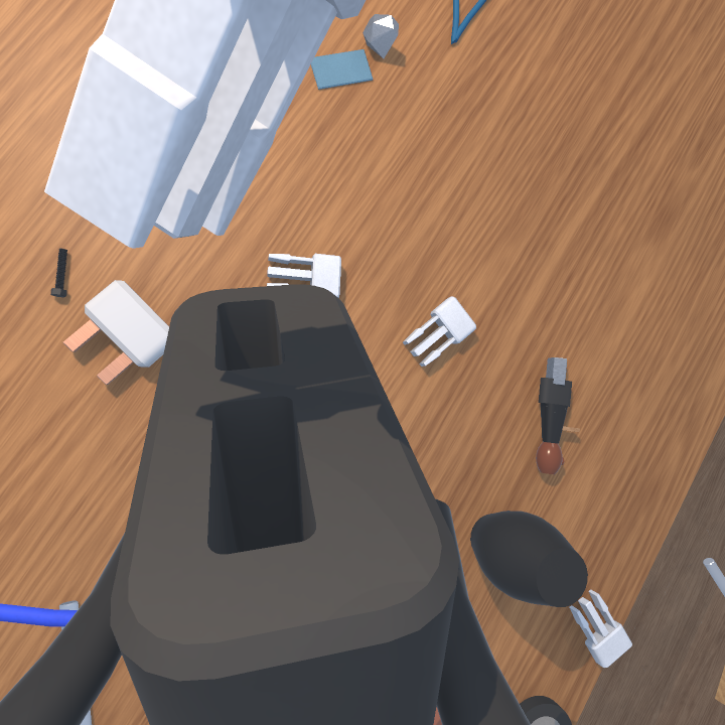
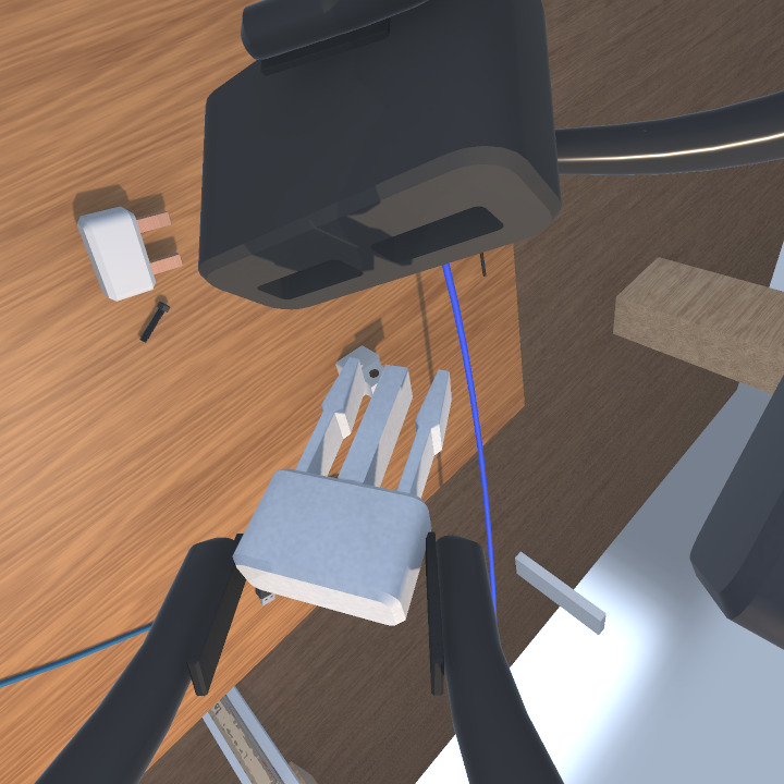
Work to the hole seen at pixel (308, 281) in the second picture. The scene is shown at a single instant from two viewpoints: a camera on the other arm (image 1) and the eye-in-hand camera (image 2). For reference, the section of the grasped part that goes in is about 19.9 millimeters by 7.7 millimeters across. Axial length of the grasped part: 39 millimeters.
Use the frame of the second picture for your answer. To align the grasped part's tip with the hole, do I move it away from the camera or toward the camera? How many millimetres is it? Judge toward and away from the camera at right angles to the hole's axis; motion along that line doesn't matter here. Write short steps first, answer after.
The second picture: tip at (400, 379), hole at (308, 281)
The first picture: tip at (150, 216), hole at (248, 330)
Let g be the gap along the axis, d the offset away from the second picture's camera, and s the offset to the right in the second picture
s ≈ 16.1 mm
In the second picture it looks 16.0 mm out along the axis: 0.92 g + 0.39 d - 0.03 s = 16.0
In the first picture it looks -7.5 mm across the axis (right is positive): -0.76 d - 0.65 s = -7.5
Solving: g = 19.6 mm, d = -3.9 mm
Answer: Away, 3.9 mm
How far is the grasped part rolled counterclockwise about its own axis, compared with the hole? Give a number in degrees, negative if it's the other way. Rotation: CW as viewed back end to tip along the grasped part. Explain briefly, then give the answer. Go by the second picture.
Across its tip, its midline runs from (352, 372) to (450, 386)
Matched to the hole, that would run from (360, 386) to (444, 370)
So it's rolled about 24° clockwise
Answer: -24
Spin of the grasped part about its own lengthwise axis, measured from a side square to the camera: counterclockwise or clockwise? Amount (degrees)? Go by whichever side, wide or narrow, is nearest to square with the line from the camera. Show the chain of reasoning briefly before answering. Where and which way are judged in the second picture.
Across its tip, its midline runs from (352, 372) to (450, 386)
Square to the camera, that would run from (352, 360) to (448, 398)
So it's rolled about 21° counterclockwise
Answer: Counterclockwise, 21 degrees
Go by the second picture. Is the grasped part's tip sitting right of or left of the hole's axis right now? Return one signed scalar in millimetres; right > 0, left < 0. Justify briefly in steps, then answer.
Tip at (400, 379), hole at (308, 281)
Gap along the axis ≈ 19.7 mm
Pushed straight in, it lands at (397, 272)
Its miss has a component of 88.5 px right
Scale that way ≈ 5.5 px/mm
Offset = 88.5 / 5.5 = 16.1 mm
Answer: 16.1
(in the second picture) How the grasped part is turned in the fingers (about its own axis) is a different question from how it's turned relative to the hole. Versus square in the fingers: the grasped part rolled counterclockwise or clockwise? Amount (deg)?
Counterclockwise, 6 degrees
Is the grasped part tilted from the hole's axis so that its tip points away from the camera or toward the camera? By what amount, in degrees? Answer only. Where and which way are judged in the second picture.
Away, 26 degrees
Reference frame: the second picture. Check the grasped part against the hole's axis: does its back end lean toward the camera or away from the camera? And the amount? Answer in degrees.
Toward, 26 degrees
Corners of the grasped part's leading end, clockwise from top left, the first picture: (41, 190), (163, 194), (224, 234), (131, 248)
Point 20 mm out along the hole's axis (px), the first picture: (230, 178)
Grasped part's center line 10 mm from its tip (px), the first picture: (196, 113)
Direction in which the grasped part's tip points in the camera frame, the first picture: [-0.53, 0.78, 0.33]
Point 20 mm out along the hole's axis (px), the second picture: (308, 386)
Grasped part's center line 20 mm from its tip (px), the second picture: (362, 475)
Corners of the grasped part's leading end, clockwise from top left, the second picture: (348, 357), (449, 371), (451, 401), (356, 386)
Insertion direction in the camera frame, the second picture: [-0.03, -0.98, 0.19]
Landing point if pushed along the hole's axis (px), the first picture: (185, 395)
